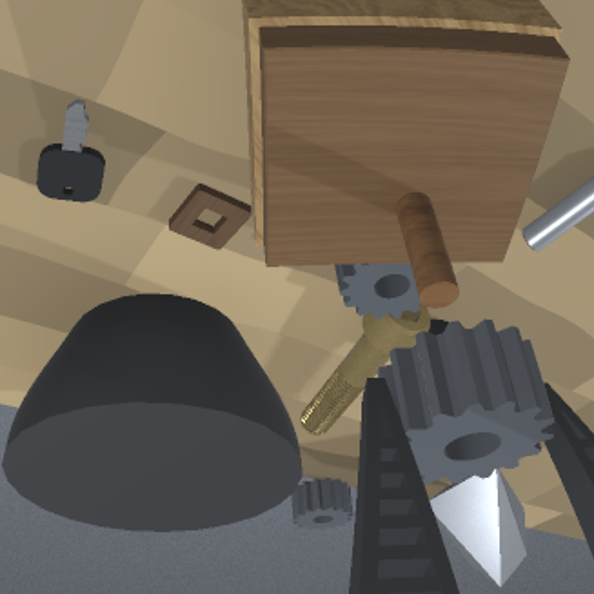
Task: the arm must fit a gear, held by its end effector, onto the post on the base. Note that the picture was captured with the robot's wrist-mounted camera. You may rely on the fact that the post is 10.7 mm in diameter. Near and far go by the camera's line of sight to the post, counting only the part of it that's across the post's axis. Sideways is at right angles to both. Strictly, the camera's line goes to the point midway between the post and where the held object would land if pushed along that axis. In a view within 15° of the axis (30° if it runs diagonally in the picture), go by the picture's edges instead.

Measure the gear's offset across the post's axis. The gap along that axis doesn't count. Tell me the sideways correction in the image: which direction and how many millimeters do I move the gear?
Right, 1 mm
